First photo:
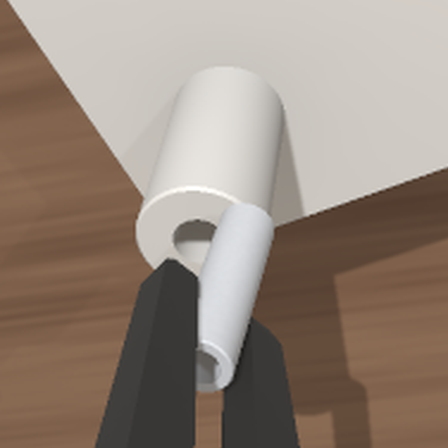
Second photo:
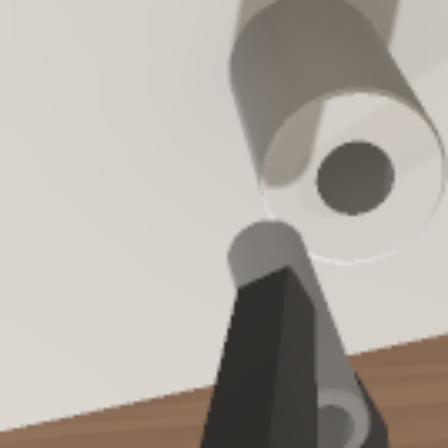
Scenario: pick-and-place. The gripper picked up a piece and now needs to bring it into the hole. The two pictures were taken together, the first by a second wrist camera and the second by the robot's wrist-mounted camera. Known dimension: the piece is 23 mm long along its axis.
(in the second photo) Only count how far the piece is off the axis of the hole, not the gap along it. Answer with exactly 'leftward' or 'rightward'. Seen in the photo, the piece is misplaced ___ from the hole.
leftward
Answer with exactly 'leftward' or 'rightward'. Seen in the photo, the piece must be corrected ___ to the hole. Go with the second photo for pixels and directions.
rightward
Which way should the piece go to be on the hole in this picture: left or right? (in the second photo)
right
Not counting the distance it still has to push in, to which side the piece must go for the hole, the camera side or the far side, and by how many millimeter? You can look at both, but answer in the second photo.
To the camera side, 1.4 mm.
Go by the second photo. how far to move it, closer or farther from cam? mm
closer, 1.4 mm
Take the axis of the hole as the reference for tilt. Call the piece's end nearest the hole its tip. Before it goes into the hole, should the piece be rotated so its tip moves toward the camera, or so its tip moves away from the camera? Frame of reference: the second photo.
It should be rotated so its tip moves away from the camera.
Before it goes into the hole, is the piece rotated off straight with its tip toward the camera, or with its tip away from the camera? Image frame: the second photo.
It's rotated with its tip toward the camera.
